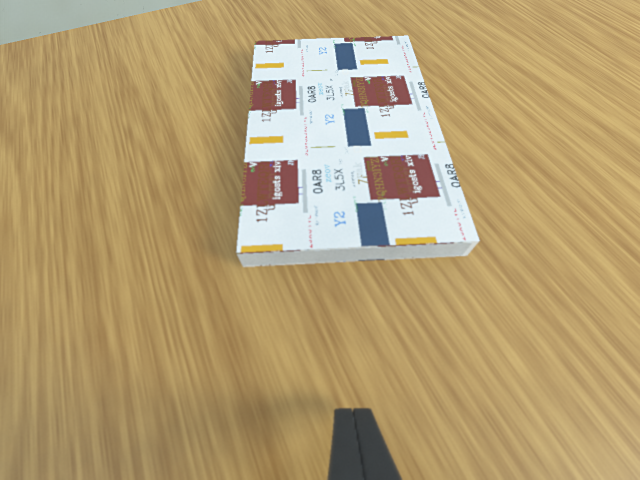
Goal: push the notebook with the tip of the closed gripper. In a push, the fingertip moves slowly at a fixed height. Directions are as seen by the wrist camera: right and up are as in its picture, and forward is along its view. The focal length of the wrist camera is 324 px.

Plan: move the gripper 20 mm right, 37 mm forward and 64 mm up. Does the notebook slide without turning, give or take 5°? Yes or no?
No

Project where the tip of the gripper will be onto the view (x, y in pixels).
(392, 202)

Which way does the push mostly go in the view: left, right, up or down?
up

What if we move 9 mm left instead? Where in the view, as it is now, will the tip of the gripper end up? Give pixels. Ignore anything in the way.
(319, 413)

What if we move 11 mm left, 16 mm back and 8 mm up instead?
(309, 414)
